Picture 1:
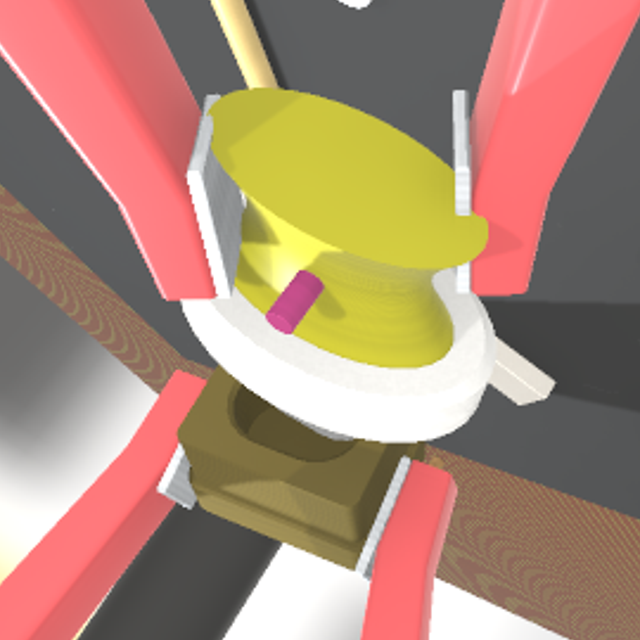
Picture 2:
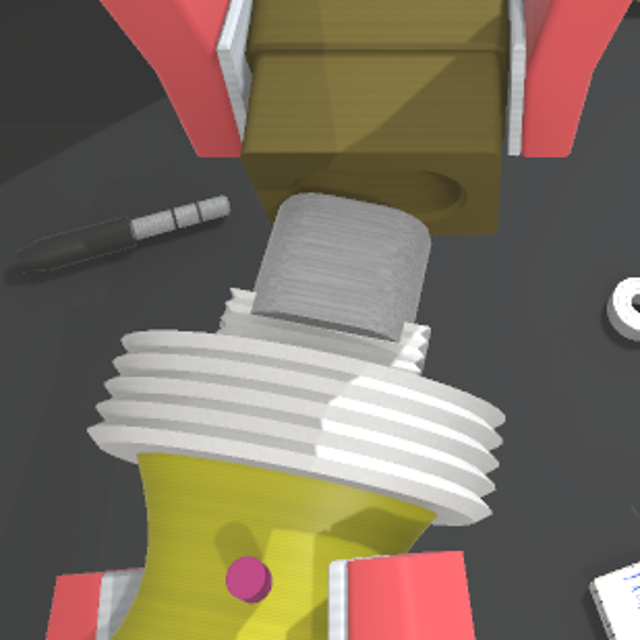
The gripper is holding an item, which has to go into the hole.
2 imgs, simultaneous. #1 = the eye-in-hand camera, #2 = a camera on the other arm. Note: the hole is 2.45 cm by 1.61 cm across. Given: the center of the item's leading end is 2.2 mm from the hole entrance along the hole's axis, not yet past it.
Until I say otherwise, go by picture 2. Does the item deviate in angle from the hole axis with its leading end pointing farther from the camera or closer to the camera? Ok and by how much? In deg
0°

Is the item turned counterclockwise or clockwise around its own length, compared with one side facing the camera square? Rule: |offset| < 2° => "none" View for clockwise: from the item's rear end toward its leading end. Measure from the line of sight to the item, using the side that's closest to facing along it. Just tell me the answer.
Counterclockwise

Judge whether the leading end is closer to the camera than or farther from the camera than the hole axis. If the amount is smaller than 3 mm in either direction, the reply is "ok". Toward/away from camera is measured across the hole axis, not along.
Farther

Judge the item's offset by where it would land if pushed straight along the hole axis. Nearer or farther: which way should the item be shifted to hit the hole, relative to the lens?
Nearer

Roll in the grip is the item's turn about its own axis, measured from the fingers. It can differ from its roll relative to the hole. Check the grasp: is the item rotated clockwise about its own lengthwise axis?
Yes

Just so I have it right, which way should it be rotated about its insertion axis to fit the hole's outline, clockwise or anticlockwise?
Anticlockwise

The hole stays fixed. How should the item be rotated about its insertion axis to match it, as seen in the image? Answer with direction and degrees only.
counterclockwise 6 degrees

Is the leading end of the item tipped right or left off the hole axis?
Right

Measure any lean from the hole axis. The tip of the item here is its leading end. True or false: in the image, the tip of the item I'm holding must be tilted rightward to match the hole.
False
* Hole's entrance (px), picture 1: (297, 408)
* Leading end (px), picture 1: (323, 392)
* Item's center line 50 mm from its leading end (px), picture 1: (338, 244)
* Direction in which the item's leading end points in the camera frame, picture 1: [-0.14, 0.50, 0.85]
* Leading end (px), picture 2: (356, 221)
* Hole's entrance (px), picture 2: (378, 197)
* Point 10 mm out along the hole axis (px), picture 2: (375, 260)
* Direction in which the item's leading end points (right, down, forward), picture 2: [0.17, -0.84, 0.51]
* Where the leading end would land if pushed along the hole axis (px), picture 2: (357, 208)
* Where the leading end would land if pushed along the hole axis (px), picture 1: (324, 397)

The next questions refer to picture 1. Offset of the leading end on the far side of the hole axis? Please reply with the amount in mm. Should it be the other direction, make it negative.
0.9

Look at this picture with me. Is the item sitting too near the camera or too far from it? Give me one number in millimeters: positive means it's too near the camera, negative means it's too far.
-0.9 mm
